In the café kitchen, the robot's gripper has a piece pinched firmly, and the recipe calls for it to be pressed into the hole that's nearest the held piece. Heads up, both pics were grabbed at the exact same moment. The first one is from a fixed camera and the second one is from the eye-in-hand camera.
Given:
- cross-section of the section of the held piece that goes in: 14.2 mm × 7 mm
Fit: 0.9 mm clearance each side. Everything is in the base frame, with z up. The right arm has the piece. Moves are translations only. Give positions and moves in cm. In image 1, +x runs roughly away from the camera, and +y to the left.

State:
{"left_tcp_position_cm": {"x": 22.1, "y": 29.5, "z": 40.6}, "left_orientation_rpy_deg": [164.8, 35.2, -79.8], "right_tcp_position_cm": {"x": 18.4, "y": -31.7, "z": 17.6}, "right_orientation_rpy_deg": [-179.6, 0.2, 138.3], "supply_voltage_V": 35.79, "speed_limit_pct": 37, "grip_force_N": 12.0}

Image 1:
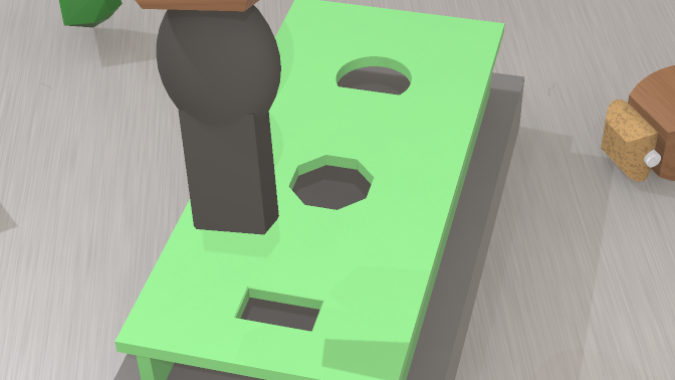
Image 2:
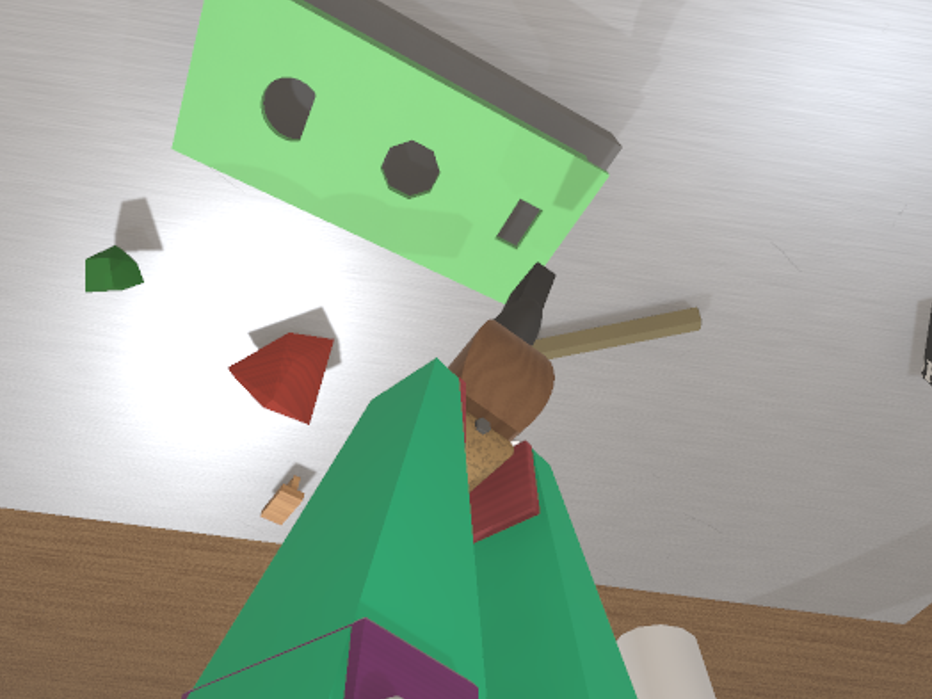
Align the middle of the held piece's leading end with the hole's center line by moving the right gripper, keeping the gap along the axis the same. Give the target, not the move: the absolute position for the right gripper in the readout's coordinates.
{"x": 18.8, "y": -32.4, "z": 17.6}

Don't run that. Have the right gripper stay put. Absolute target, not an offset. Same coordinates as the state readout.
{"x": 18.4, "y": -31.7, "z": 17.6}
